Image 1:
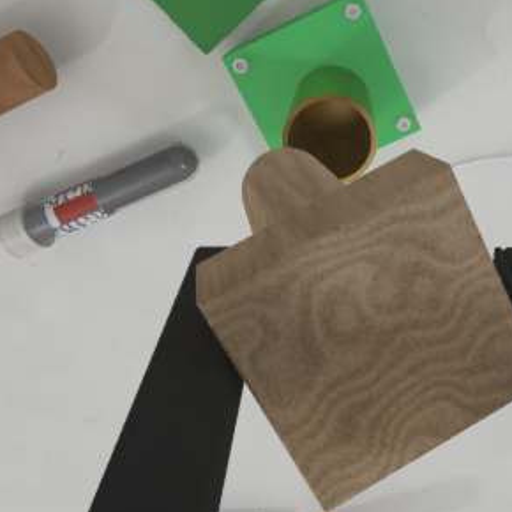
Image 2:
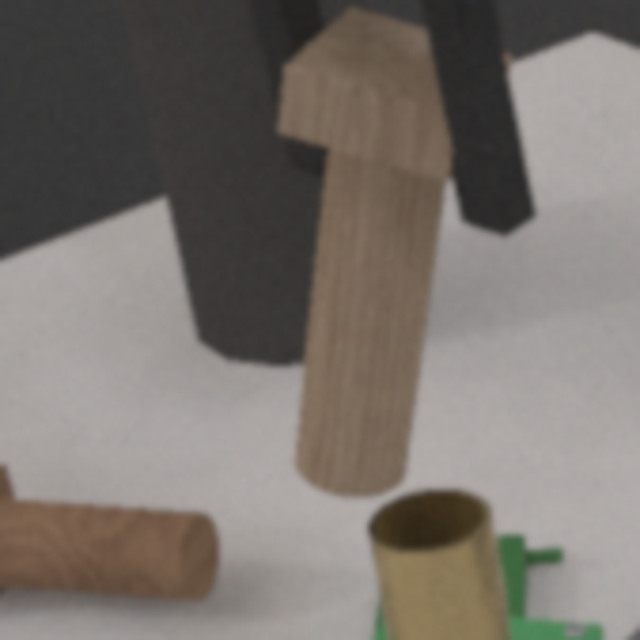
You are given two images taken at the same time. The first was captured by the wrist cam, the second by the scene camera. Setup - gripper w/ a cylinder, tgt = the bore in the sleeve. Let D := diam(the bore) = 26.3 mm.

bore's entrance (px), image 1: (329, 141)
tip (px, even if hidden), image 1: (285, 190)
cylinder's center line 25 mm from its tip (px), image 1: (297, 209)
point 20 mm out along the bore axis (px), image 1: (328, 161)
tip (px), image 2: (349, 471)
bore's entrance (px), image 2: (430, 520)
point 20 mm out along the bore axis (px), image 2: (417, 448)
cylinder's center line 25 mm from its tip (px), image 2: (361, 381)
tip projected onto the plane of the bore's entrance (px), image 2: (359, 524)
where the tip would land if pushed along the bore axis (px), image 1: (289, 173)
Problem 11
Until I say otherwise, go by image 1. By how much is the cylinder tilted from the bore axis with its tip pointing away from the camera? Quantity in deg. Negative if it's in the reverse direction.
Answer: 11
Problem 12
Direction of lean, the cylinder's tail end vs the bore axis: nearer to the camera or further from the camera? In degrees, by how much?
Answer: nearer, 11 degrees
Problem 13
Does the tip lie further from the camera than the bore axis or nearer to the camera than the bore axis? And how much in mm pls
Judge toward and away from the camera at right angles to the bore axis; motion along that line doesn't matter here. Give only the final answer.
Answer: further, 12.6 mm
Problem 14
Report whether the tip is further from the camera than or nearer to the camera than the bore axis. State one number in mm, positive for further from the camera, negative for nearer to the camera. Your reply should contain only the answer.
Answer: 12.6
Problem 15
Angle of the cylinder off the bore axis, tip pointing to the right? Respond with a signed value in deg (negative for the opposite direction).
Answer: -11
